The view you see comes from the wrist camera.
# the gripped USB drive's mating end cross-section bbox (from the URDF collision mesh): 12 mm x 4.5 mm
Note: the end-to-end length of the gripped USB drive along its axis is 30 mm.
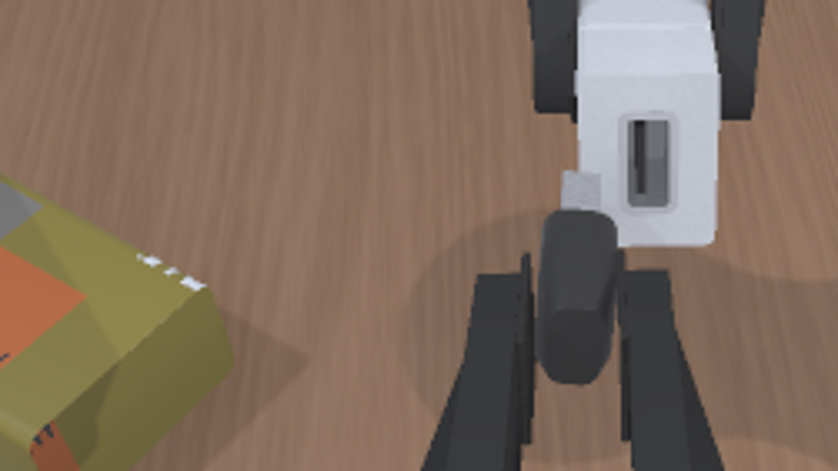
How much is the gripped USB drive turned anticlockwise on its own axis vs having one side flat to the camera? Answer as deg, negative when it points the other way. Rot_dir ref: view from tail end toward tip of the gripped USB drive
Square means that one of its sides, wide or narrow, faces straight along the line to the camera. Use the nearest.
-4
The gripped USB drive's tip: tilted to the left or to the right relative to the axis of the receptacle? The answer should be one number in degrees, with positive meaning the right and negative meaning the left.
0
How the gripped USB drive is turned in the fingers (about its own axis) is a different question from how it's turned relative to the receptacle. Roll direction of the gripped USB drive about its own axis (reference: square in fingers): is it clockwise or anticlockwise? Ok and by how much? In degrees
Clockwise, 7°
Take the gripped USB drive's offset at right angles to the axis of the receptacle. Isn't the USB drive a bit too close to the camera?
No
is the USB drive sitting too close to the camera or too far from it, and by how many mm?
too far from the camera, 5.7 mm
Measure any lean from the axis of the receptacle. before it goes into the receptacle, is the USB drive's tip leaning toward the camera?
no
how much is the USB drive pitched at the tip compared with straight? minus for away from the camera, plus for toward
-4°
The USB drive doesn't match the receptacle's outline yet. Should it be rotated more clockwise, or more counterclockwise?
It should be rotated more counterclockwise.
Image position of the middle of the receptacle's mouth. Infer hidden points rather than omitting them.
(648, 164)
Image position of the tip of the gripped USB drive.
(577, 213)
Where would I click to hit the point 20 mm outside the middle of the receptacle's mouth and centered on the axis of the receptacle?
(654, 254)
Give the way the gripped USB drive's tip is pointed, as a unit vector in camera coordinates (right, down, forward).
[-0.05, -0.54, 0.84]
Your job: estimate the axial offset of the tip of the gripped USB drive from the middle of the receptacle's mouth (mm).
2.3 mm
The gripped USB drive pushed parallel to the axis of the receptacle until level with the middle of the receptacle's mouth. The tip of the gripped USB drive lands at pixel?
(577, 203)
